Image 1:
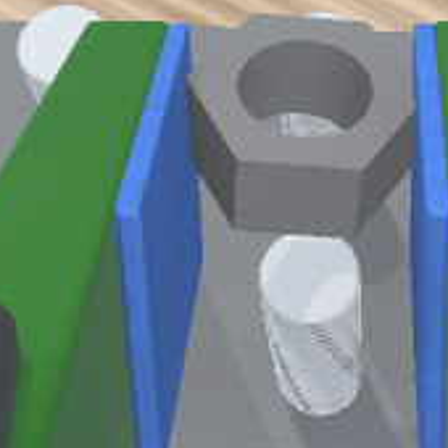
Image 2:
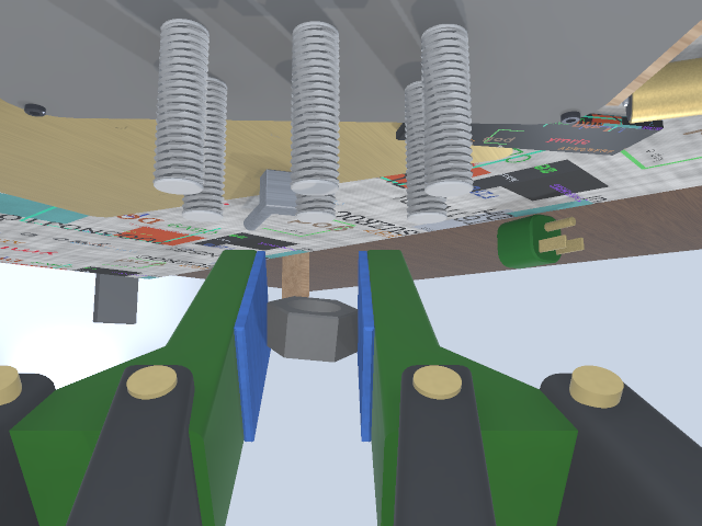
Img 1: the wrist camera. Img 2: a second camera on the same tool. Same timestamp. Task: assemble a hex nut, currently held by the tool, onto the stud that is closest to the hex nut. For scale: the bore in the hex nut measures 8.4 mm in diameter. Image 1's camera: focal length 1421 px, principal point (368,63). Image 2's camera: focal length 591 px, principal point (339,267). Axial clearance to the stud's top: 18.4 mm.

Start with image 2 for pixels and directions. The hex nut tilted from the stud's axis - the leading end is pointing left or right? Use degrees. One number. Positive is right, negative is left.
5
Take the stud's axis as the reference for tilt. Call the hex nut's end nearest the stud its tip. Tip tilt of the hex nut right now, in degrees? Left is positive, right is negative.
-5°
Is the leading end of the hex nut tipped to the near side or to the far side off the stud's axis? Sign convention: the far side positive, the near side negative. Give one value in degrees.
-17
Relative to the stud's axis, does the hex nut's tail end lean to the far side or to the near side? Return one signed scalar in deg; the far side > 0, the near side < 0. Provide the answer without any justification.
17
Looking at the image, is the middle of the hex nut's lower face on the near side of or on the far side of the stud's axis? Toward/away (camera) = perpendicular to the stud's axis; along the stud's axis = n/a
far side
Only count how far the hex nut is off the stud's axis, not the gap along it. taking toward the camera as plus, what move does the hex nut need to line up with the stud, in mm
+1.1 mm
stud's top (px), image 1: (309,274)
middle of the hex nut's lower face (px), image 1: (298,160)
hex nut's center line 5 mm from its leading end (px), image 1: (303,107)
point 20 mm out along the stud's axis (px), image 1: (297,165)
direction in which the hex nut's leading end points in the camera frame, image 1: [-0.10, 0.71, 0.69]
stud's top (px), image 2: (314,189)
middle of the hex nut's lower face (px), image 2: (314,305)
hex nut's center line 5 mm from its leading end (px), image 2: (311,336)
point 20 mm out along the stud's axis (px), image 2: (313,315)
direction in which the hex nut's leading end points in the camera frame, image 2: [0.10, -0.98, -0.14]
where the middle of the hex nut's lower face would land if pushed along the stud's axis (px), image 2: (315,191)
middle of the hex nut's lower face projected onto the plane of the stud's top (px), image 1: (309,261)
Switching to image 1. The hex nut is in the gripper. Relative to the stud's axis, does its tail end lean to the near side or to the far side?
far side
